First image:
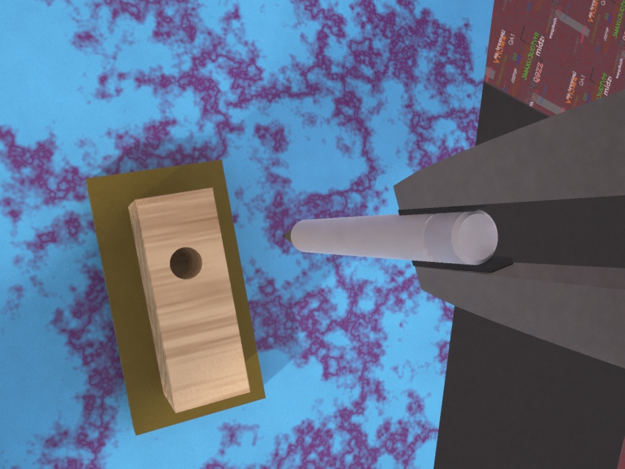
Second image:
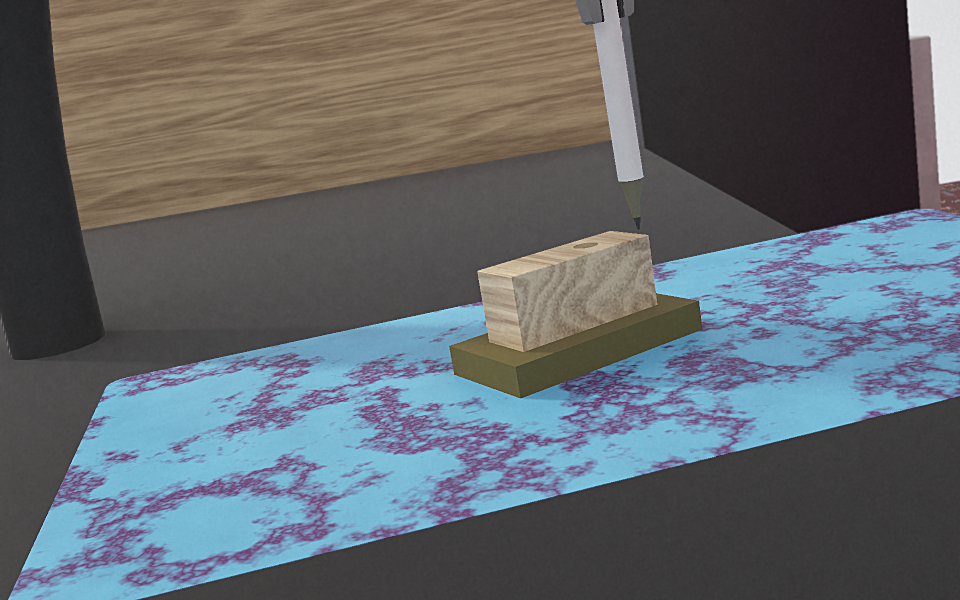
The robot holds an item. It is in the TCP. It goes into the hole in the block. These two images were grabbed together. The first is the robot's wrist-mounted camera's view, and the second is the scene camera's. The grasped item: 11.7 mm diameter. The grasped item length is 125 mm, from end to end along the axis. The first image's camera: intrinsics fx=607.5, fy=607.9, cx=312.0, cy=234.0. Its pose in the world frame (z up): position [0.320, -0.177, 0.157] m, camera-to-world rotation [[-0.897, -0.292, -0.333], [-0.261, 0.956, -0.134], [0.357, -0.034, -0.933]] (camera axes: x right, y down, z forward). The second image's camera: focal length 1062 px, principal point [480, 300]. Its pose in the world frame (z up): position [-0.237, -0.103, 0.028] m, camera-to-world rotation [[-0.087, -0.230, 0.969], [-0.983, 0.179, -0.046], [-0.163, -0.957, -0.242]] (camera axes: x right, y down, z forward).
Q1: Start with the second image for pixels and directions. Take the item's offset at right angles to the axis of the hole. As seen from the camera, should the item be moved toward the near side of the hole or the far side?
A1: far

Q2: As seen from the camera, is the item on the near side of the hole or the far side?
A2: near
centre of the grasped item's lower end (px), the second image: [638, 229]
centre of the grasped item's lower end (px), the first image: [284, 235]
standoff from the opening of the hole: 10.1 mm

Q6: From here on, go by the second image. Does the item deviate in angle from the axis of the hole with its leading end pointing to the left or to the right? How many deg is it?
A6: 1 degree right
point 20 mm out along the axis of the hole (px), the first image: [195, 263]
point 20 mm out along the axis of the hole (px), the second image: [580, 206]
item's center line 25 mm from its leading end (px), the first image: [306, 235]
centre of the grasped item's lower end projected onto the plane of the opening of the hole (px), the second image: [641, 250]
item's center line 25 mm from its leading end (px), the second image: [630, 177]
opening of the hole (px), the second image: [585, 245]
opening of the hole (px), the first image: [186, 263]

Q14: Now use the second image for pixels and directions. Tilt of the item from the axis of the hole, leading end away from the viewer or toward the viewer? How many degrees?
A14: 1 degree away
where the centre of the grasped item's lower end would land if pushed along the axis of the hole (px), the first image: [276, 236]

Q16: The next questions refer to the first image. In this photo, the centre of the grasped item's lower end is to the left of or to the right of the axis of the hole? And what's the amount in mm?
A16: 37.0 mm right
